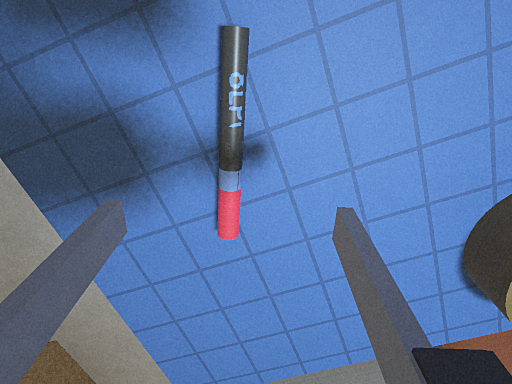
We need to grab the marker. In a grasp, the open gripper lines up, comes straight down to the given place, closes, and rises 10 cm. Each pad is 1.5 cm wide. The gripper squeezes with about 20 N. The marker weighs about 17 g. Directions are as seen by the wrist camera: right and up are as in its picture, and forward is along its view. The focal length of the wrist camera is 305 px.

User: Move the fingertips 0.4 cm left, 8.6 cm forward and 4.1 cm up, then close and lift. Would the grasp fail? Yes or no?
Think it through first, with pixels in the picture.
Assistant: Open fingertips: [173, 145] and [294, 149]
Their height above the table: 0.6 cm
Way in: clear.
The fingers overlap it by 1.0 cm from their tips.
Width at the pads: 1.6 cm
Once gripped, the pads press on it head-on.
Weight: about 17 g
Center of mass: [231, 146], 0.1 cm horizontally from the middle of where it's gripped
The pads can hold that.
Answer: No

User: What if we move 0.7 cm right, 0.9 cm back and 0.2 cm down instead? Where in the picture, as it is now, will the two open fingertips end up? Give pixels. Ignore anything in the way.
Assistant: [134, 221] and [359, 228]

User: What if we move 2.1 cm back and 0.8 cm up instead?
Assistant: [98, 195] and [350, 204]

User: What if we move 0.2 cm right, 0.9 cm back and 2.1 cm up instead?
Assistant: [121, 158] and [347, 165]

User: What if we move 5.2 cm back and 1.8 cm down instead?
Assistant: [27, 313] and [393, 325]

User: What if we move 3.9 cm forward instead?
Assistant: [157, 209] and [314, 214]

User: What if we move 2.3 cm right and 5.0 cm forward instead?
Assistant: [205, 208] and [352, 213]

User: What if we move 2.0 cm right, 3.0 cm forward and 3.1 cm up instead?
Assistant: [192, 148] and [358, 153]
